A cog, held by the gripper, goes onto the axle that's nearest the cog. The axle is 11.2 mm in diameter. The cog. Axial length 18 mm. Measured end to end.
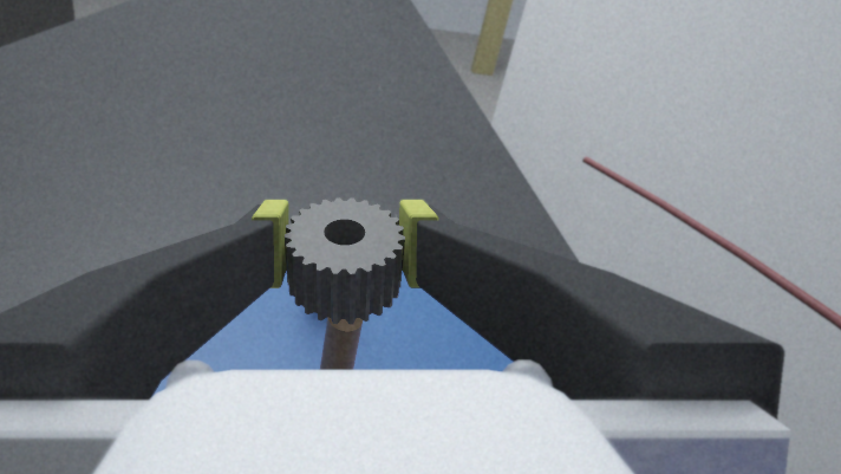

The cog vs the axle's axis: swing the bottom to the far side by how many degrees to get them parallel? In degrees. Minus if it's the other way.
-4
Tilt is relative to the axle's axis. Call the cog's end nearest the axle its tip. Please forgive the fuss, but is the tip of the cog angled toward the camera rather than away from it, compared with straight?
No
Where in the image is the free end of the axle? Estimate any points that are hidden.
(345, 317)
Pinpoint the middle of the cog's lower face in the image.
(344, 279)
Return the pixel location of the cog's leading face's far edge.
(349, 247)
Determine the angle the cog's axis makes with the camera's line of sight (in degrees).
46°
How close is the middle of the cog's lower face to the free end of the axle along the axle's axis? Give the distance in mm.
14.9 mm
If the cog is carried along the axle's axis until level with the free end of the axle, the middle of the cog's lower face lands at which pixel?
(338, 316)
